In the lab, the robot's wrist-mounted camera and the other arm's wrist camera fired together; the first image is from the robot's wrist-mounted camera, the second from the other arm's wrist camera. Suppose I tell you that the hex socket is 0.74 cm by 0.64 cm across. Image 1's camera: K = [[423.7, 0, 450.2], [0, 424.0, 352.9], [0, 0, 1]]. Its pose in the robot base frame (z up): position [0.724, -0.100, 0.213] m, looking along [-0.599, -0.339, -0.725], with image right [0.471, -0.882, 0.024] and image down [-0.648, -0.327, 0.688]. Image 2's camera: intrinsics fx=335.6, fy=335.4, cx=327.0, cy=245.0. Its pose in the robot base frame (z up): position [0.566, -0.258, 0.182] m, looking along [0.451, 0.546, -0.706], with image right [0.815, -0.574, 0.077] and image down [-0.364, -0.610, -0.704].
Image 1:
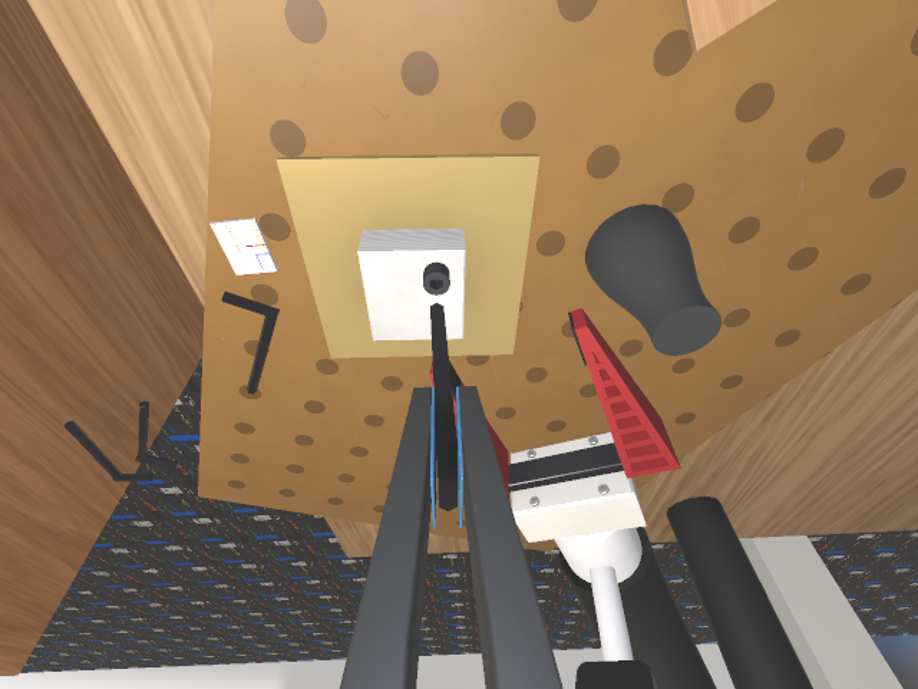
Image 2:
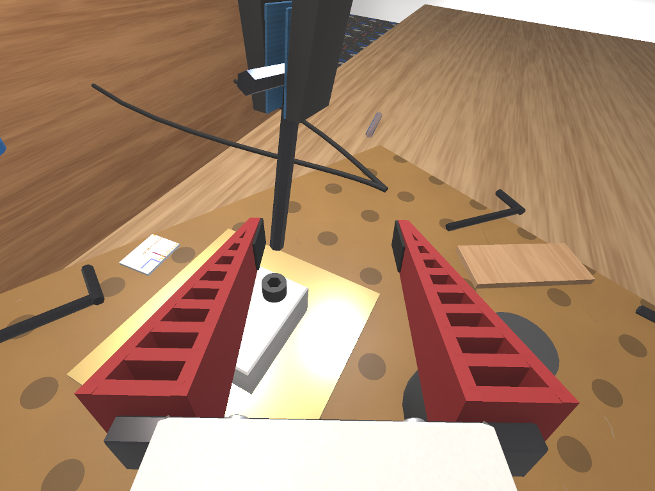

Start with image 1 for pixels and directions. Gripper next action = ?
Swing the held hex key's tail end 2° to the left and 8° further from the camera, pivoting on its tip. Shift the held hex key 3.4 mm further from the camera. Then push it straight in.
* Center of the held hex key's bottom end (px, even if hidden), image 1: (436,309)
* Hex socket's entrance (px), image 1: (436,284)
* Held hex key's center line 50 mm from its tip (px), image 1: (442,378)
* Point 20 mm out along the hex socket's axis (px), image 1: (436,308)
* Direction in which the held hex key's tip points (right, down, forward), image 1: [-0.06, -0.58, 0.81]
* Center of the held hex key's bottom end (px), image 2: (276,247)
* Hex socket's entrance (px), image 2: (274,282)
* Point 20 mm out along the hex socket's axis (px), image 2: (272,257)
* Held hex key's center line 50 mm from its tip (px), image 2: (286,153)
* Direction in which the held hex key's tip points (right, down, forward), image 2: [-0.17, 0.77, 0.62]
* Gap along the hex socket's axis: 24.5 mm
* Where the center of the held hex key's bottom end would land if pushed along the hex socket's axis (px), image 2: (277,278)
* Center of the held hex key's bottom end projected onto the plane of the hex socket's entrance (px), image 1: (436,278)

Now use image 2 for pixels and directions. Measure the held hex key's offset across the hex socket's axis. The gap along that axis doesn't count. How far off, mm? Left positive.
-2.2 mm

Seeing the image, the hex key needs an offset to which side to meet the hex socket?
The left
